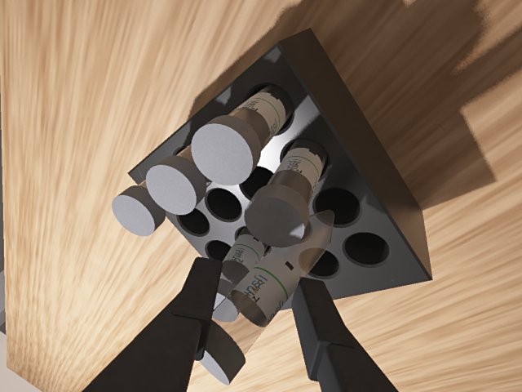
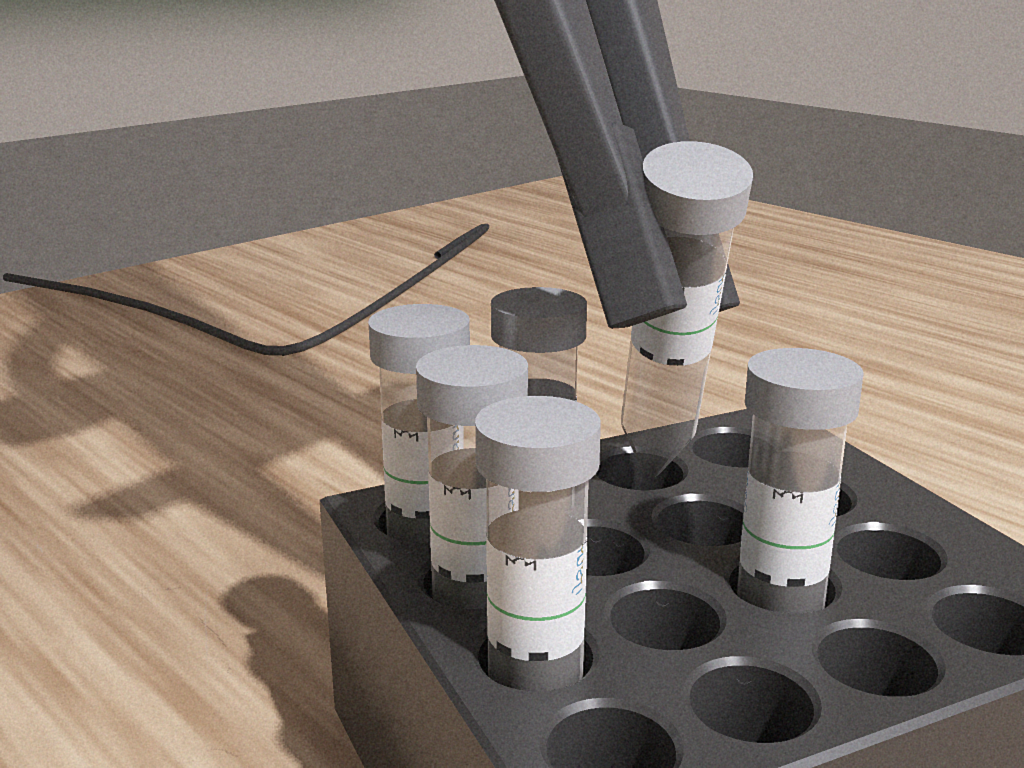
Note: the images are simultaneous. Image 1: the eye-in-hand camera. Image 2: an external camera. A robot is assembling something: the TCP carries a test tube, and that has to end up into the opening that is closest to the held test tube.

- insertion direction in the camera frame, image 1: [0.34, -0.52, 0.78]
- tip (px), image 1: (330, 213)
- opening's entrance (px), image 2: (639, 467)
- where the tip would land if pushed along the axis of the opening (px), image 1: (330, 212)
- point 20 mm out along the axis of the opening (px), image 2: (643, 386)
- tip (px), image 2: (651, 470)
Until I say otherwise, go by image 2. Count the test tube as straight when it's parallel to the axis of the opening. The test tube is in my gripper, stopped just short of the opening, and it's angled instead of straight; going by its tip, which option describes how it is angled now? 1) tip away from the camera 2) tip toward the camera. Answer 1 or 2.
1
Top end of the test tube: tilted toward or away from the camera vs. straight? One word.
toward
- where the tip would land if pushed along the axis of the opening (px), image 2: (651, 473)
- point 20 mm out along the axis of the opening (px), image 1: (329, 237)
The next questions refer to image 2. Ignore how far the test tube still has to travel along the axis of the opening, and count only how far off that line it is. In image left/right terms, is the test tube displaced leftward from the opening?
No
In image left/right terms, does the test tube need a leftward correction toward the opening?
Yes
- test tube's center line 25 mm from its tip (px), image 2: (664, 387)
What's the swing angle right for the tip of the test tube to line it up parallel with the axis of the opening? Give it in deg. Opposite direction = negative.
4
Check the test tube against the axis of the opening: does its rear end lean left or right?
right
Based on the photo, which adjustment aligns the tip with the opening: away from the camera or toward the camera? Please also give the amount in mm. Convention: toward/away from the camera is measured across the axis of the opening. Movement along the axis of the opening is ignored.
2.7 mm away
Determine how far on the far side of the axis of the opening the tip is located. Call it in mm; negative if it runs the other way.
-2.7
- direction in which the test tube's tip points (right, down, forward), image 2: [-0.03, 0.74, 0.67]
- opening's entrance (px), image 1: (336, 208)
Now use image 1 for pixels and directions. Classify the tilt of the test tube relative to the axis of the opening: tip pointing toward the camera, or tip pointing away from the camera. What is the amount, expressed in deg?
8° toward
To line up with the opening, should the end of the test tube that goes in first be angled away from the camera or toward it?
away
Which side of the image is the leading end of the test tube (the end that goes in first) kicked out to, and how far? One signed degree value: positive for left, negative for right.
-18°
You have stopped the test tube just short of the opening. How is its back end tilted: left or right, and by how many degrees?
Left, 18°
